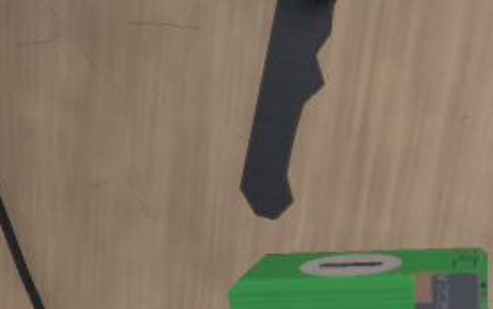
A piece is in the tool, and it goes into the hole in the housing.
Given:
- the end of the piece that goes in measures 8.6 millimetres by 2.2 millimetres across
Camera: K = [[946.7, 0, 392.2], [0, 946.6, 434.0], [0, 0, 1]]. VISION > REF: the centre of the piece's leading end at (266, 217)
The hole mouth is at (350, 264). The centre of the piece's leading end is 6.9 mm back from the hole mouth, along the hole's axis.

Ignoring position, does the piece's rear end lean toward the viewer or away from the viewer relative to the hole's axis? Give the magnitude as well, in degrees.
away, 1.3°
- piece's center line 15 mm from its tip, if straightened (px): (254, 105)
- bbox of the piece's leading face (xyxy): [255, 214, 277, 219]
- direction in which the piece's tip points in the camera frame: [-0.25, 0.92, 0.31]
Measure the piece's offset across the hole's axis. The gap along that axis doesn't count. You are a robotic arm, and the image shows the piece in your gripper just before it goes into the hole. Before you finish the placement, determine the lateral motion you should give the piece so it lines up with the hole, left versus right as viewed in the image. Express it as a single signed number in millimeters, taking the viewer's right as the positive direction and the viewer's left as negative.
+11.4 mm
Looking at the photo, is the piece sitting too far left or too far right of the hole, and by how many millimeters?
Too far left, 11.4 mm
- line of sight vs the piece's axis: 82.6°
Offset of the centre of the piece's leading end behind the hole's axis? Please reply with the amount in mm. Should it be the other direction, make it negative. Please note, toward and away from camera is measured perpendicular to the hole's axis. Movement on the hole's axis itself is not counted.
3.8
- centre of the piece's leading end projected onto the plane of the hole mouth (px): (271, 265)
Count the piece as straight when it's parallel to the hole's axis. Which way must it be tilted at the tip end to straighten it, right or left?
right
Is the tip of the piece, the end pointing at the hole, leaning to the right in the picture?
No
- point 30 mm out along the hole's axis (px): (335, 36)
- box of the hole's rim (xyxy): [317, 262, 383, 267]
